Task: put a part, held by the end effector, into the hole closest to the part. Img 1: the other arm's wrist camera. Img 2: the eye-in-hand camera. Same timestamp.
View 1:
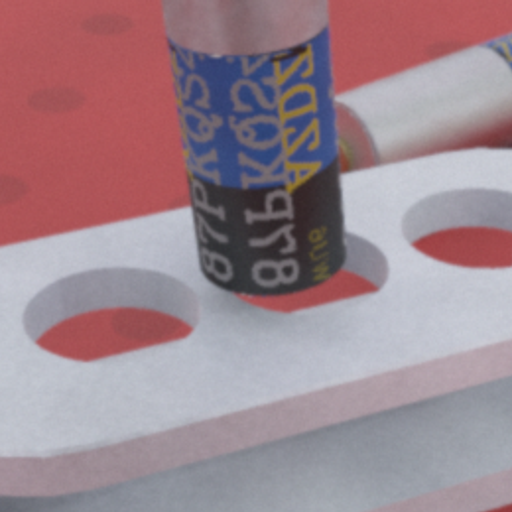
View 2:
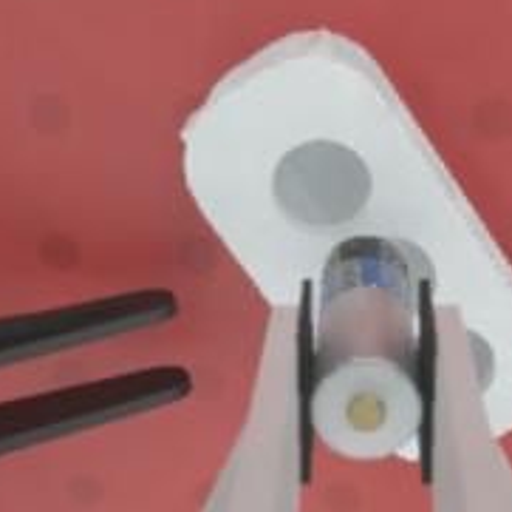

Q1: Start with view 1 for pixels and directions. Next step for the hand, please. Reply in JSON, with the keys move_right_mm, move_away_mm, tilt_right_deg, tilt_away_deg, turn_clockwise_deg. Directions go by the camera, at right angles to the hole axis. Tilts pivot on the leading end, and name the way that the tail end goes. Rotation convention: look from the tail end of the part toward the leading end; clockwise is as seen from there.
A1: {"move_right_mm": 3.1, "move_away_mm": 3.2, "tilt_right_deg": 4, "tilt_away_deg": -1, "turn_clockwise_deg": 0}
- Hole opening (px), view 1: (305,268)
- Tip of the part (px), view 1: (273,260)
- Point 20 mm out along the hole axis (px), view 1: (301,80)
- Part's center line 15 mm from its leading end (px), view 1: (257,117)
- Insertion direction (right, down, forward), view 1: [-0.03, 0.78, 0.63]
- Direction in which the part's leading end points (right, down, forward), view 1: [0.04, 0.78, 0.63]
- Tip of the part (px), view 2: (365,275)
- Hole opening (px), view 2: (387,281)
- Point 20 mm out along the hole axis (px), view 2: (390,335)
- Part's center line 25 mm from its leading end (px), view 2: (365,334)
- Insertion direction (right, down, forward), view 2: [-0.01, -0.30, 0.95]
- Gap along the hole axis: 2.9 mm
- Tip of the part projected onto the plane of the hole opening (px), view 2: (365,268)
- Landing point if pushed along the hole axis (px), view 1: (274,286)
